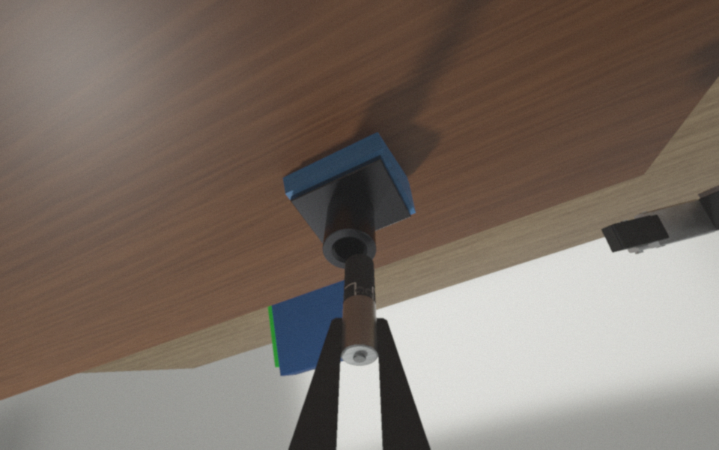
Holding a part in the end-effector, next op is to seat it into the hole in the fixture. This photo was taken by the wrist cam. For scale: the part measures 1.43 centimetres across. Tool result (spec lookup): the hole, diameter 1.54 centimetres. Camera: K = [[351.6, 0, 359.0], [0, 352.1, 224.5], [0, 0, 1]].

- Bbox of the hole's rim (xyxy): [334, 239, 364, 261]
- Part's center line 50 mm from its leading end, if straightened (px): (359, 356)
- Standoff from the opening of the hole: 9.6 mm
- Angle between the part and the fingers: 0.0 degrees
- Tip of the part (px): (359, 264)
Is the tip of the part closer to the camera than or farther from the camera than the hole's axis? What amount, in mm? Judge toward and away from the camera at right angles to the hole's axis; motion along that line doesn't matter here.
Farther, 0.4 mm
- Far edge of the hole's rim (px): (349, 261)
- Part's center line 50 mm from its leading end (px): (359, 356)
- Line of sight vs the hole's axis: 41.6 degrees
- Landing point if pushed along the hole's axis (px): (359, 251)
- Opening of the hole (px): (349, 250)
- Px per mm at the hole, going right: 2.0
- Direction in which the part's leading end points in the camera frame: [0.00, -0.61, 0.79]
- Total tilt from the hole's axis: 0.0 degrees
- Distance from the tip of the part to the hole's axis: 5.2 mm
